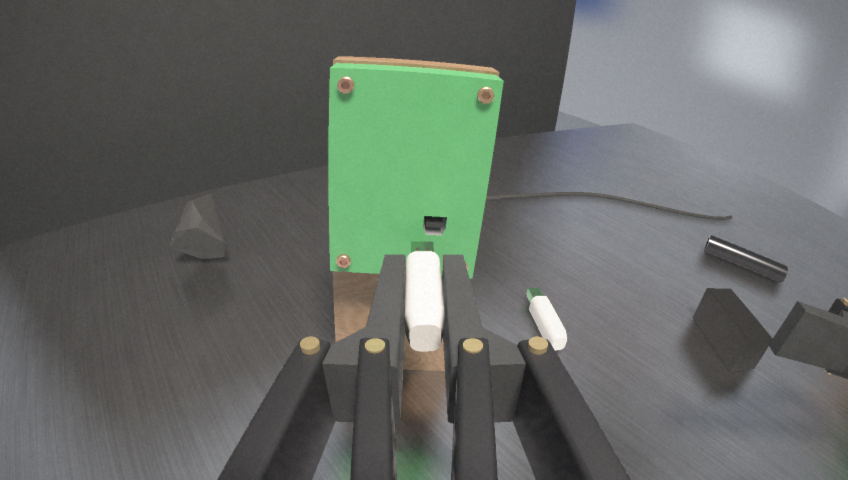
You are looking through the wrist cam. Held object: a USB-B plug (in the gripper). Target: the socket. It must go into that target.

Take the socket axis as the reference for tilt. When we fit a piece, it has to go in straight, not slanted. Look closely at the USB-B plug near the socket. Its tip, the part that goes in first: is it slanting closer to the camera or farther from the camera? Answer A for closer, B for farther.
B
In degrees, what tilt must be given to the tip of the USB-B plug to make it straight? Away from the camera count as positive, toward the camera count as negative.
-2°
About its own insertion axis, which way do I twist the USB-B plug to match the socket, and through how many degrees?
Clockwise, through 5 degrees.
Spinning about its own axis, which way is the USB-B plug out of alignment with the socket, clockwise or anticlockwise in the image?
It's out anticlockwise.
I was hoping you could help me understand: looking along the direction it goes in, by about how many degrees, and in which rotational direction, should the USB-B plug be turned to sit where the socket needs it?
5° clockwise
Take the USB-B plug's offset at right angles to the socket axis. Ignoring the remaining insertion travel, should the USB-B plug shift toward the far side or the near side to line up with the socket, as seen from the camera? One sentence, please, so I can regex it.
It should shift toward the near side.
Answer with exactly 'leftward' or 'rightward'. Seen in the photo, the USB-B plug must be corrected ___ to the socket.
rightward
